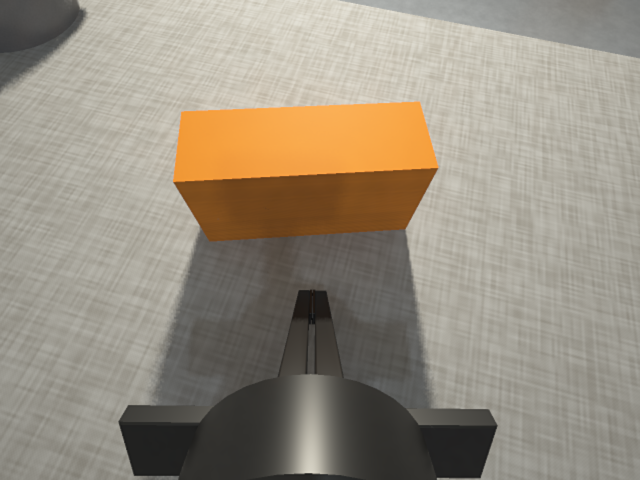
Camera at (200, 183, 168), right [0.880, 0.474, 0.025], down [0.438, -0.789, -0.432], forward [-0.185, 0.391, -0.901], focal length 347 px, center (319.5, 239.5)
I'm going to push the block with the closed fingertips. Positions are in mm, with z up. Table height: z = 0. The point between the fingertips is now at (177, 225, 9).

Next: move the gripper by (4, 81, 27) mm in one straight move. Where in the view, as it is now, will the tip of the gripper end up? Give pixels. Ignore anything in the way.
(399, 142)

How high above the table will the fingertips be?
35 mm

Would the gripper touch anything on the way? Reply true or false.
true
